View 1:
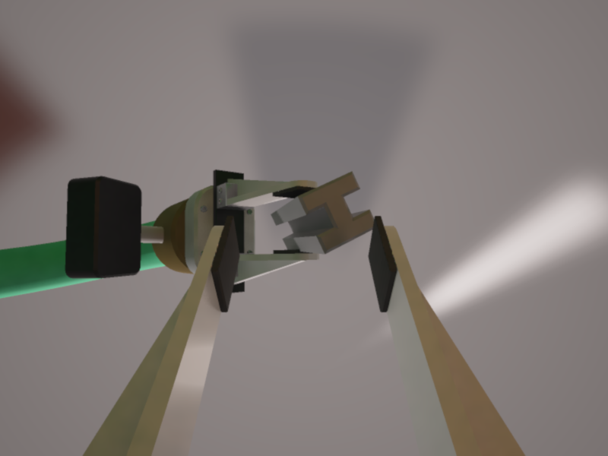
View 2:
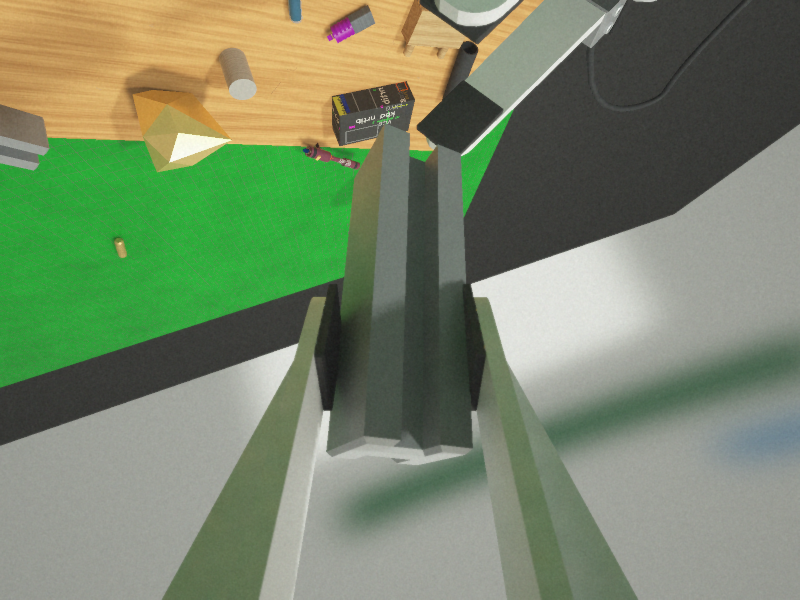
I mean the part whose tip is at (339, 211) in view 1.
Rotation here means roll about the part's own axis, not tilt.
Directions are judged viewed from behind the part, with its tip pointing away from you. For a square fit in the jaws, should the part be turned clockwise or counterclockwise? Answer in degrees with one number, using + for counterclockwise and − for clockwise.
25
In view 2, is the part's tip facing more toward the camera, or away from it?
away
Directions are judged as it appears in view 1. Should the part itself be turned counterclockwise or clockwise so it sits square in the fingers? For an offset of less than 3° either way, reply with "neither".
clockwise
